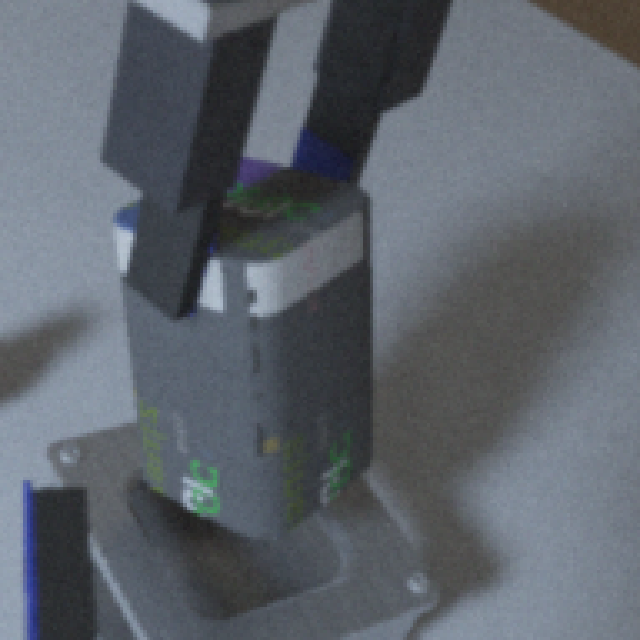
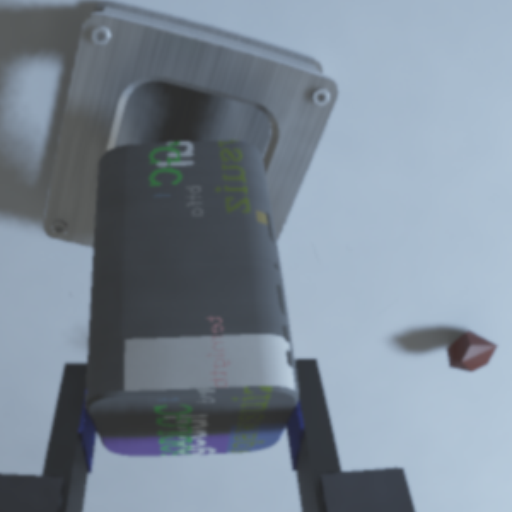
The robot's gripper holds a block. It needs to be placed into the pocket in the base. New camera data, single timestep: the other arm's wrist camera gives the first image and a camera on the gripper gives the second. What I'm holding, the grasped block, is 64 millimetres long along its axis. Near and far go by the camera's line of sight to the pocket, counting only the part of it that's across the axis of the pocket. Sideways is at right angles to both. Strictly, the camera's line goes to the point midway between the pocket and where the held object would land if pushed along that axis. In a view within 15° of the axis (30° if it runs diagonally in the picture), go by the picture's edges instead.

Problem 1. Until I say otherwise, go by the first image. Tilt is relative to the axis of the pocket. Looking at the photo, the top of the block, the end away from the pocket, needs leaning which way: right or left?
right

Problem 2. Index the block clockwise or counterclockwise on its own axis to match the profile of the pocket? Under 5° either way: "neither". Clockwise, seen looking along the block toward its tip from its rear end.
clockwise

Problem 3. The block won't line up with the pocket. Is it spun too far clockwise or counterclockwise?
It's spun 17° too far counterclockwise.

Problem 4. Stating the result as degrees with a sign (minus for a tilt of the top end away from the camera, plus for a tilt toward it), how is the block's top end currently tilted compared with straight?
-8°

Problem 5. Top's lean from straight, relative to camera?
8° away from the camera.

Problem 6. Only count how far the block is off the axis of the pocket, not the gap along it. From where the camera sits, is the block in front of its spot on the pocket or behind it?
behind

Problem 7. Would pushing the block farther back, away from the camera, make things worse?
Yes
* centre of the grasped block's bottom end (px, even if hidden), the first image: (258, 468)
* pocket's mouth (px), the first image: (241, 523)
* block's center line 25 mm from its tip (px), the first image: (253, 373)
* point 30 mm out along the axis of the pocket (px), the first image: (275, 438)
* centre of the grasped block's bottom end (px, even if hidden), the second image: (181, 195)
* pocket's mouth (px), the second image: (187, 162)
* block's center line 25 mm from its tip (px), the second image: (185, 273)
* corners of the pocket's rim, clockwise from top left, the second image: (132, 76), (280, 116), (233, 239), (100, 206)
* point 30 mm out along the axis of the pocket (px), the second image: (188, 213)
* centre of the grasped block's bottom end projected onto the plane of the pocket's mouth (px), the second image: (181, 168)
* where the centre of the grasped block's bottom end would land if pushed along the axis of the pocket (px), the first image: (239, 514)
